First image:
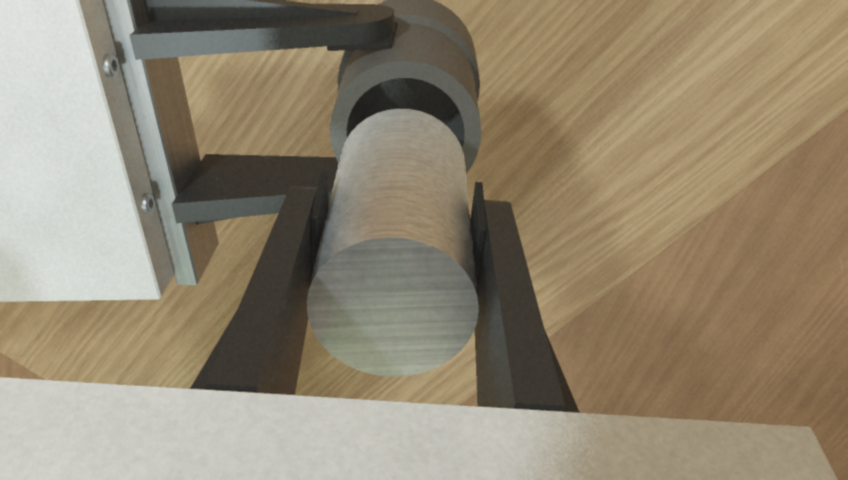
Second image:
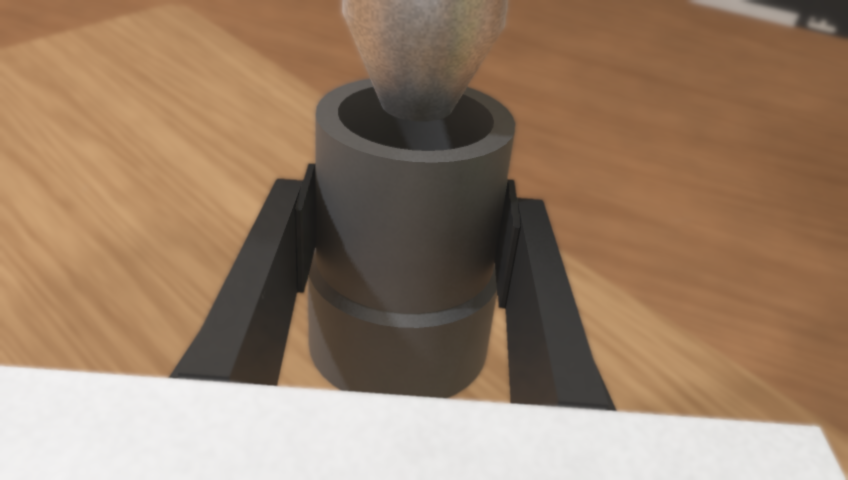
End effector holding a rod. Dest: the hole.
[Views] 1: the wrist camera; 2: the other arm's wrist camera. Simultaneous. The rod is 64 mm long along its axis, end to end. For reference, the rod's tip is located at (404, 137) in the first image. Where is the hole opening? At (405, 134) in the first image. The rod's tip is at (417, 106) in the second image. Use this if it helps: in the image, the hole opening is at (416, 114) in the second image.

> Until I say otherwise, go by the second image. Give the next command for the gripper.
It's lined up and straight, so guide it straight in.
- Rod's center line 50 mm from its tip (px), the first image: (396, 261)
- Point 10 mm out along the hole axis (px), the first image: (404, 153)
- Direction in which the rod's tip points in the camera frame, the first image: [0.01, -0.52, 0.86]
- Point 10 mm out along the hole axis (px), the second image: (420, 56)
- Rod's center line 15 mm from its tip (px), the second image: (424, 16)
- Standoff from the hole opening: 1.6 mm
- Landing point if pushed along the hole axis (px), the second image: (416, 114)
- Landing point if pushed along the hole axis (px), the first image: (404, 134)
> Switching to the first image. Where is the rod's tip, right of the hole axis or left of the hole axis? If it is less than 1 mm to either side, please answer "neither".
neither
